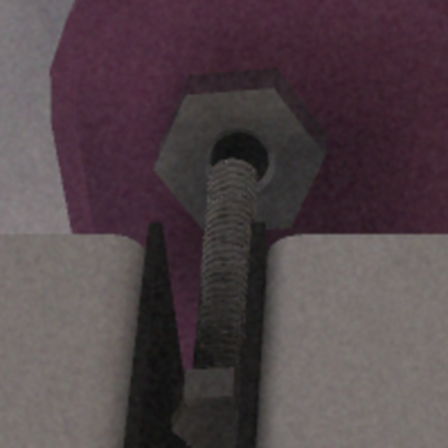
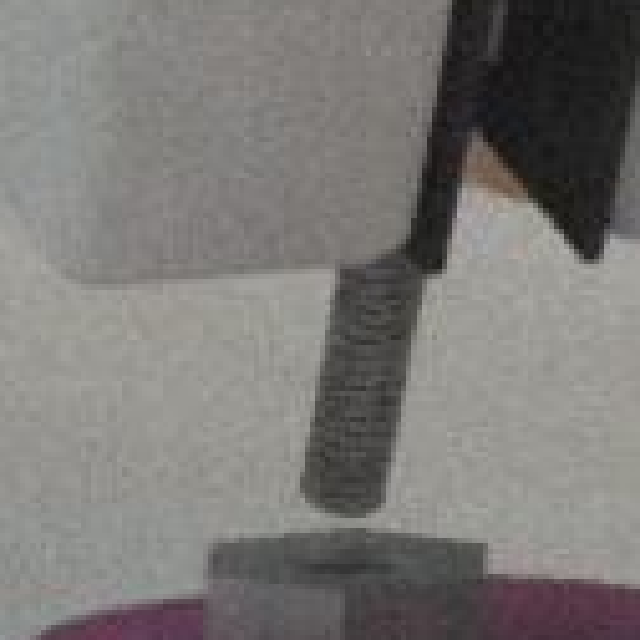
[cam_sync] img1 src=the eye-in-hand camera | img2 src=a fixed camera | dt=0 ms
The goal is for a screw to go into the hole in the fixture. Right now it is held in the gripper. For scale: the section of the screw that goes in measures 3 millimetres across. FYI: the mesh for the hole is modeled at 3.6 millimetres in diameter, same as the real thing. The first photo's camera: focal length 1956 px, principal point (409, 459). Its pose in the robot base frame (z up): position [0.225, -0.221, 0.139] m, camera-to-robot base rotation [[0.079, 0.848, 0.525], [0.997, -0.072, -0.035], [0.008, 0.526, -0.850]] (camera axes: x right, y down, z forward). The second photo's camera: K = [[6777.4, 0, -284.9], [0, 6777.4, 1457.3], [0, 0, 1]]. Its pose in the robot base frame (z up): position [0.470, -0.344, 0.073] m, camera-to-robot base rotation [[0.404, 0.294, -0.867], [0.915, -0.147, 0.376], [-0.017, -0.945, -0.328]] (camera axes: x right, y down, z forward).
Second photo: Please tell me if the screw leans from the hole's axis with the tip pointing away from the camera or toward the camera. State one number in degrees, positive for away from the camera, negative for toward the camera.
19.4

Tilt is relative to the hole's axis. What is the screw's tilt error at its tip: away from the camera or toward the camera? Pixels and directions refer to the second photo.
The tip is off by 19.4° away from the camera.
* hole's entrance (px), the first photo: (239, 162)
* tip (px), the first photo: (233, 175)
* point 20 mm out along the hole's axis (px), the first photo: (214, 312)
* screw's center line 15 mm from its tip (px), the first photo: (219, 364)
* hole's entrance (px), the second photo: (347, 559)
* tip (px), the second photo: (341, 496)
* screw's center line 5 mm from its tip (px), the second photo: (364, 366)
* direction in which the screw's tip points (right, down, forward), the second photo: [-0.10, 0.77, 0.63]
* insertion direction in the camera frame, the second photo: [0.02, 0.94, 0.33]
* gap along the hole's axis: 2.1 mm
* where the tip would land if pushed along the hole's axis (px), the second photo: (340, 559)
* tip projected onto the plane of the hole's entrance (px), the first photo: (236, 161)
